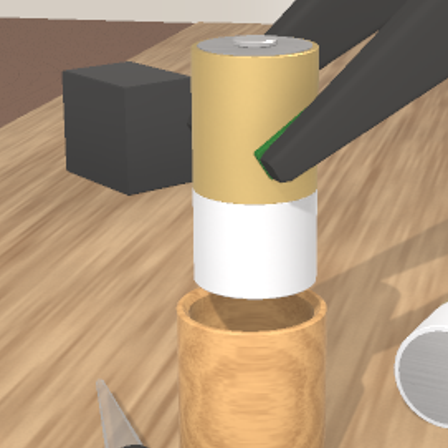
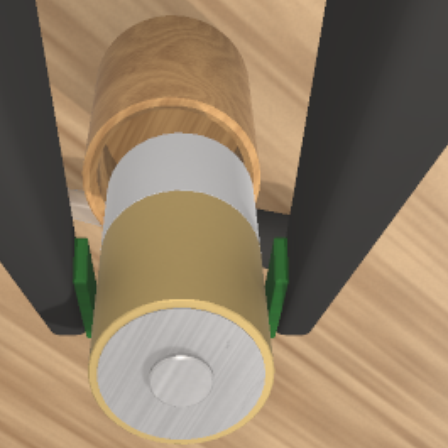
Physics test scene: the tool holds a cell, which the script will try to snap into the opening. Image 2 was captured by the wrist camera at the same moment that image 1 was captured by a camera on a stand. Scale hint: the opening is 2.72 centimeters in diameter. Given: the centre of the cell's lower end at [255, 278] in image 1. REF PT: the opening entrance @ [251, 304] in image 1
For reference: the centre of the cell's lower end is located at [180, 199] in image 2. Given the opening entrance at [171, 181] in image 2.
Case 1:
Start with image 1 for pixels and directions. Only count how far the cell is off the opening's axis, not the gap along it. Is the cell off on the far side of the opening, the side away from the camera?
No
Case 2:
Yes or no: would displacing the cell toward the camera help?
No
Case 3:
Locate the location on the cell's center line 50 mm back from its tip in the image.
[254, 44]
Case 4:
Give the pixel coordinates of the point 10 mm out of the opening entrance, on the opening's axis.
[251, 260]
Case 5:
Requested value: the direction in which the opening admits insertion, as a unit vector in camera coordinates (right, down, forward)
[0.01, 0.96, 0.27]
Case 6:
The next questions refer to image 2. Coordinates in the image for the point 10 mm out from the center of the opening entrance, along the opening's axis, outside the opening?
[170, 209]
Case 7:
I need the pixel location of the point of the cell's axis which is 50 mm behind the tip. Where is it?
[181, 377]
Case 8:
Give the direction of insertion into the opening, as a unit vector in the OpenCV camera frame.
[0.00, -0.60, 0.80]
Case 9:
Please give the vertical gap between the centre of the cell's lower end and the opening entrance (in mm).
7 mm
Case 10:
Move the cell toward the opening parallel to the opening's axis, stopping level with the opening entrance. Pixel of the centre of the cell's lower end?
[180, 181]
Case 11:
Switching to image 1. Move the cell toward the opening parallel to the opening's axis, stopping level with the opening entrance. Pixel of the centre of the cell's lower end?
[255, 307]
